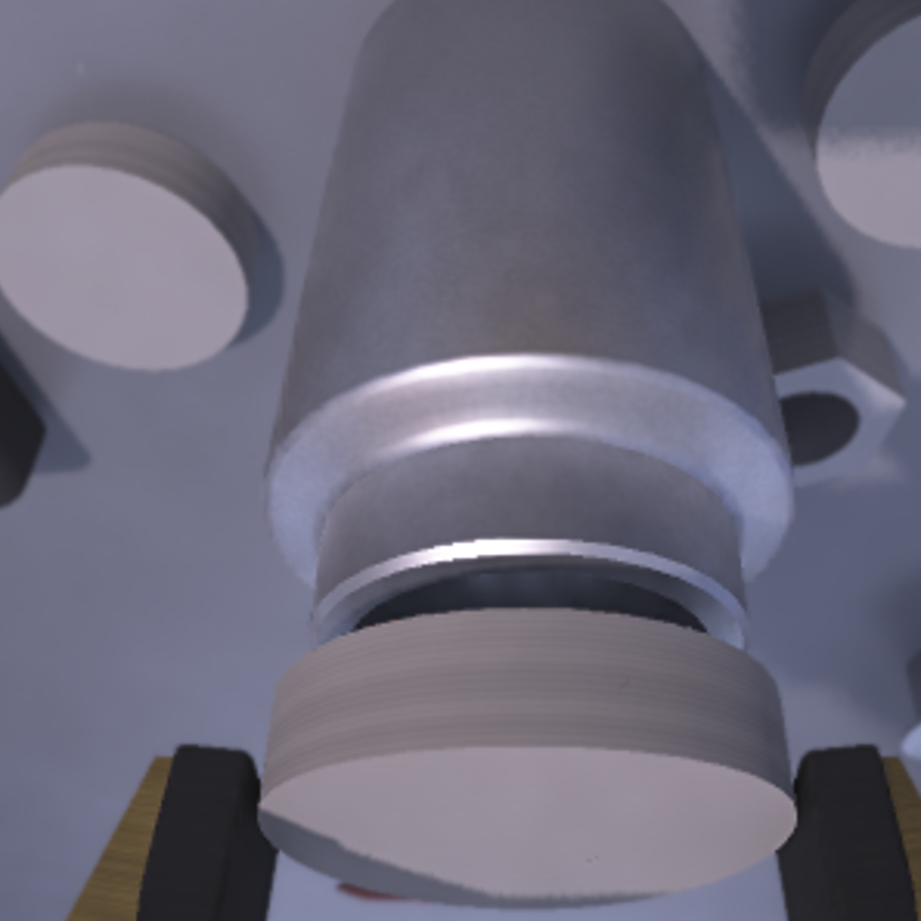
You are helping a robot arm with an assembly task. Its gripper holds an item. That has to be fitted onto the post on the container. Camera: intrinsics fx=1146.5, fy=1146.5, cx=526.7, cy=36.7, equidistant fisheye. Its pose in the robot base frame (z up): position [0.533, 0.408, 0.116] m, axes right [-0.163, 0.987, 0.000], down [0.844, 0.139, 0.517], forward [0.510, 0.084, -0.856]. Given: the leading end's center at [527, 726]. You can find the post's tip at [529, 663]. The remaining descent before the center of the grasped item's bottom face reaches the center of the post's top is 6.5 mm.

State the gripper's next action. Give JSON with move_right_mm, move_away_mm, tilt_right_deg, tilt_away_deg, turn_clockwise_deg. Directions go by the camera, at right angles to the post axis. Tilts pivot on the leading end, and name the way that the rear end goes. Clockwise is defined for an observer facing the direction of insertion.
{"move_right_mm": 0.2, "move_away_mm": 0.1, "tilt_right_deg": 0, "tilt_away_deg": 0, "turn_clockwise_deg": 0}
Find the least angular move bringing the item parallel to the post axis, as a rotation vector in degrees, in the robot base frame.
[0, 0, 0]
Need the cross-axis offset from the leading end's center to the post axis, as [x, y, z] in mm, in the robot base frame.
[0.0, 0.2, 0.0]
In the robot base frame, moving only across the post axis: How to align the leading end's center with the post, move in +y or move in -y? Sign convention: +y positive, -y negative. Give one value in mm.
0.2
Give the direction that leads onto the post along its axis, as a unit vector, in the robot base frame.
[0.00, 0.00, -1.00]
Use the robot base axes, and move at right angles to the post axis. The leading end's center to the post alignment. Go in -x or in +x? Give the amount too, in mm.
0.0 mm
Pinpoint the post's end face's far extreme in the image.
[529, 744]
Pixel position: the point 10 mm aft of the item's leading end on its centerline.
[527, 828]
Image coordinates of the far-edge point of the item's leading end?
[527, 808]
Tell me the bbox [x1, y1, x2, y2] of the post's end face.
[317, 553, 741, 744]
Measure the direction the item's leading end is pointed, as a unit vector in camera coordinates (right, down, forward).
[0.00, -0.52, 0.86]
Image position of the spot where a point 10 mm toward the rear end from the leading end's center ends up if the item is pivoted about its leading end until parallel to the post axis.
[527, 828]
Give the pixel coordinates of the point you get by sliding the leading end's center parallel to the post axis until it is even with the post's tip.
[527, 663]
